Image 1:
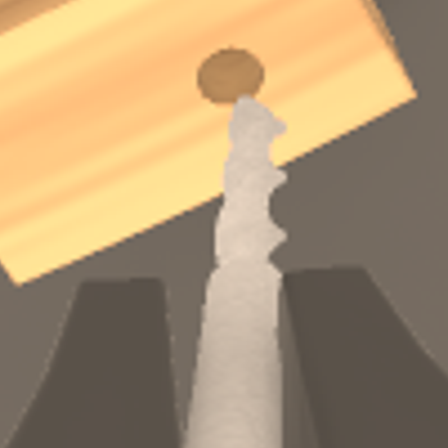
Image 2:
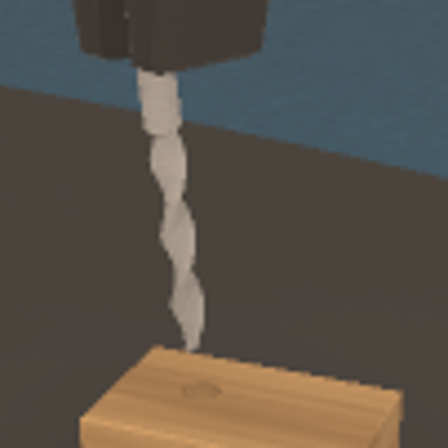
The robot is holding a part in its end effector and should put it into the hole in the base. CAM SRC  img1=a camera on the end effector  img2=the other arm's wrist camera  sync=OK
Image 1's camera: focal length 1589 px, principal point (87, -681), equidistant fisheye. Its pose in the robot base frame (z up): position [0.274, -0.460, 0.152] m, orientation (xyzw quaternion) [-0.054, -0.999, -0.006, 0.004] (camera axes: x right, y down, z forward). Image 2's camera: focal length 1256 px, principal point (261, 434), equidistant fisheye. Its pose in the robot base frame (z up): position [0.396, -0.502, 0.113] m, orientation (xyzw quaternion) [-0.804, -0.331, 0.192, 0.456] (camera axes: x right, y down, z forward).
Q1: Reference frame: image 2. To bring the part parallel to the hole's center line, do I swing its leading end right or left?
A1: left

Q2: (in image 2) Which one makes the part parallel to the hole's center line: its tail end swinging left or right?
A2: right

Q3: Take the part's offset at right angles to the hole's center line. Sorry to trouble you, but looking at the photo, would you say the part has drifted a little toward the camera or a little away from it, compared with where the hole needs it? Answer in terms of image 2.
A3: away

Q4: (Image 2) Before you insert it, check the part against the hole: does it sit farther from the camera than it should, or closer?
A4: Farther

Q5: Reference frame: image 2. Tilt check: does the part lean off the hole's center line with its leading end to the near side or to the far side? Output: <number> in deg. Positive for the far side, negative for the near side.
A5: 13

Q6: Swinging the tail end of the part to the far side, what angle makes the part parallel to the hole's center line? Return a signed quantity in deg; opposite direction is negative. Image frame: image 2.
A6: 13
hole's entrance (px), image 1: (230, 77)
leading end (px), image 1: (258, 116)
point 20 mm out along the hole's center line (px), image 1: (253, 188)
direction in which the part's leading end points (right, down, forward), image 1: [0.12, 0.18, 0.98]
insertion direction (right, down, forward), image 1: [-0.01, -0.01, 1.00]
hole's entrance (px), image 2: (200, 390)
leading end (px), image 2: (192, 341)
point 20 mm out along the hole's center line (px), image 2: (197, 271)
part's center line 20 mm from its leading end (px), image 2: (177, 234)
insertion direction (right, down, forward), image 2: [0.01, 0.86, 0.51]
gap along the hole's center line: 7.8 mm
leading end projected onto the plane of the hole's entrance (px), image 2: (194, 386)
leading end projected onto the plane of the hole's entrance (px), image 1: (249, 76)
